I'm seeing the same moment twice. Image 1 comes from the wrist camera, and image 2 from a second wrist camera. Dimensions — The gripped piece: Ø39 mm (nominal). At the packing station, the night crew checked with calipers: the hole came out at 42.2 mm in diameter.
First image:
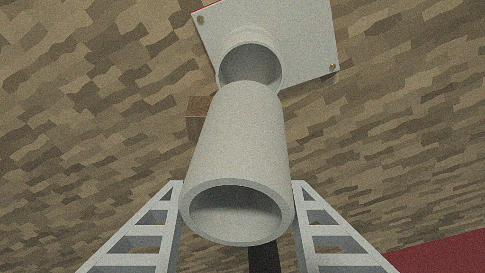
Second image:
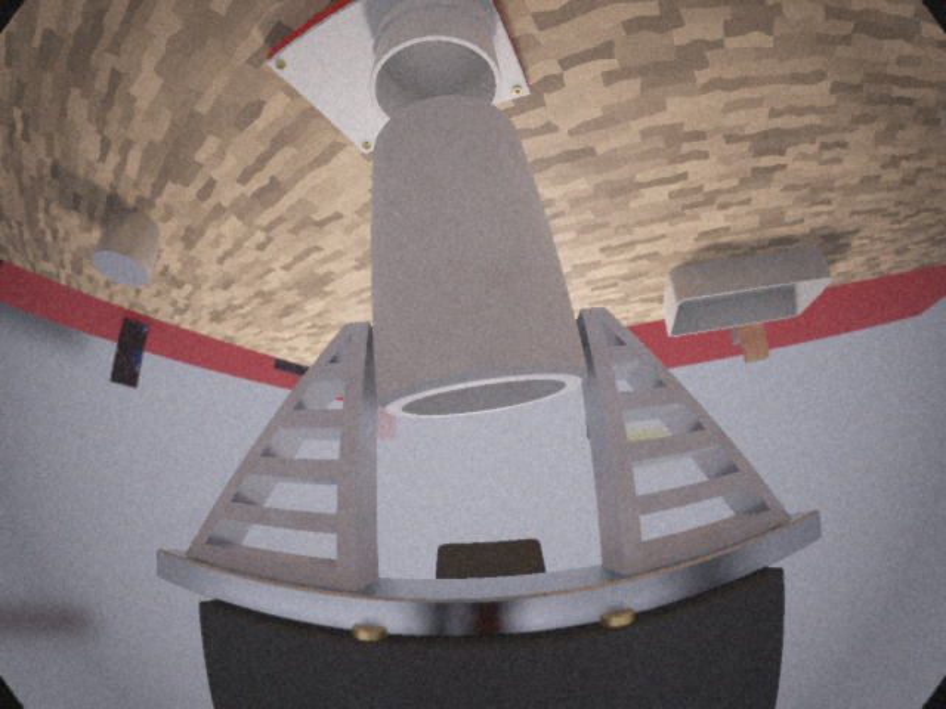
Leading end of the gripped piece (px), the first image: (245, 114)
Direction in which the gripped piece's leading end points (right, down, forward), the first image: [0.08, -0.60, 0.80]
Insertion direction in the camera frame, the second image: [-0.06, -0.97, 0.22]

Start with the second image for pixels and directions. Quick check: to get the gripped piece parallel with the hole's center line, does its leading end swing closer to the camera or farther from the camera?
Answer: Closer

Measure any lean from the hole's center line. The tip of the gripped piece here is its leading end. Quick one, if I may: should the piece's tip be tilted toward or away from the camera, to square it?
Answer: Toward
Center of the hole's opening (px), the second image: (435, 90)
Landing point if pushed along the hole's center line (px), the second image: (445, 75)

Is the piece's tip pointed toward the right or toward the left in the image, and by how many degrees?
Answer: Toward the left, 4.5°
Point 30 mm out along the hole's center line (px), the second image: (434, 144)
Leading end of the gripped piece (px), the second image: (447, 155)
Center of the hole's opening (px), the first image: (250, 76)
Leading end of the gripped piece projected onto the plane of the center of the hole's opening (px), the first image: (244, 85)

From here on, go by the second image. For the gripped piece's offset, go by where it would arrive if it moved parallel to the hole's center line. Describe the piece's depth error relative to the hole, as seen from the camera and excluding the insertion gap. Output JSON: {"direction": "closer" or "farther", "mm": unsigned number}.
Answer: {"direction": "closer", "mm": 6.5}

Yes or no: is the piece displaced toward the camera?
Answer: Yes
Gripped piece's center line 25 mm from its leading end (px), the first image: (242, 143)
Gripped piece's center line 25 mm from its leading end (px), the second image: (458, 227)
